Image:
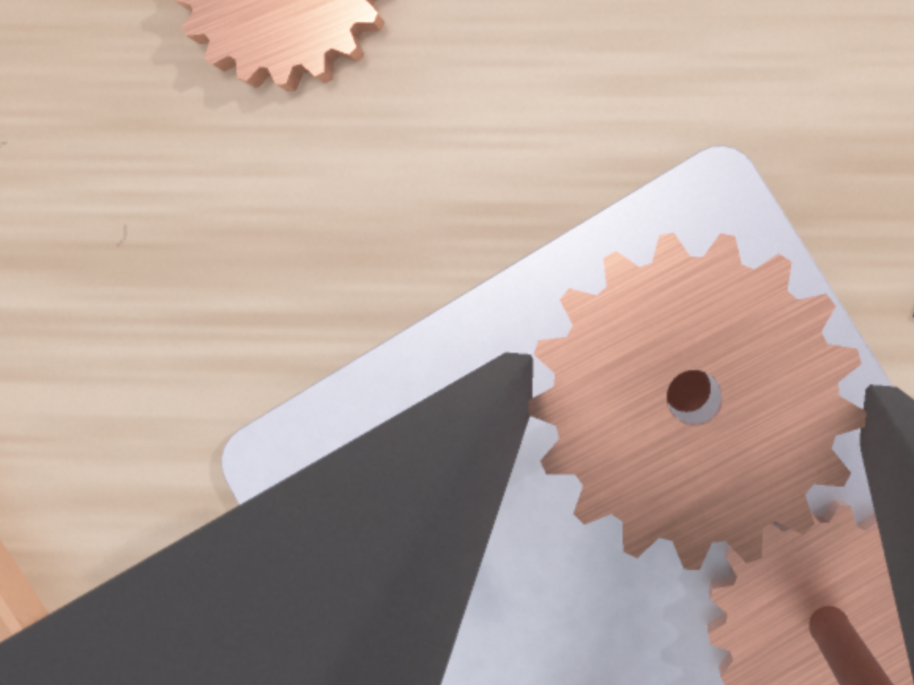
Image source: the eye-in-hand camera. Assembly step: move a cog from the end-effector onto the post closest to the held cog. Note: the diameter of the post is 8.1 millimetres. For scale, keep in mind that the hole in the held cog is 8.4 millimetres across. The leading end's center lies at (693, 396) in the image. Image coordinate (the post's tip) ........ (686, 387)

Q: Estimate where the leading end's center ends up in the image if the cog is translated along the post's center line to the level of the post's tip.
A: (691, 392)

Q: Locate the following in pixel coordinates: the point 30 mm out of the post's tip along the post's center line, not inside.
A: (694, 398)

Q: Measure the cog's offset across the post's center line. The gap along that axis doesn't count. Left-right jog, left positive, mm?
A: 1 mm

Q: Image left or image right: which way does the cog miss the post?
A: Image right

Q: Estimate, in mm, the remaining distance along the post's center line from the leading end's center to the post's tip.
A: Unclear when looking along the axis: probably 1 to 20 mm. A look from the side would help.

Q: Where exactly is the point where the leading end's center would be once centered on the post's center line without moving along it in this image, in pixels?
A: (688, 390)

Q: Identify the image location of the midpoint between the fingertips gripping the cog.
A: (694, 398)

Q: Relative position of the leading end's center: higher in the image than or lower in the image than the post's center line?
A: lower

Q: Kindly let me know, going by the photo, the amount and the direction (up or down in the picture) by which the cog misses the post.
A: Down, 1 mm

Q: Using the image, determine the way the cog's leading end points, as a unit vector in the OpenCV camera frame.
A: [0.10, 0.10, 0.99]

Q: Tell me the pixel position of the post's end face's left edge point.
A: (665, 387)

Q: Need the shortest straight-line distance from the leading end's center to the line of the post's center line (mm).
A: 1
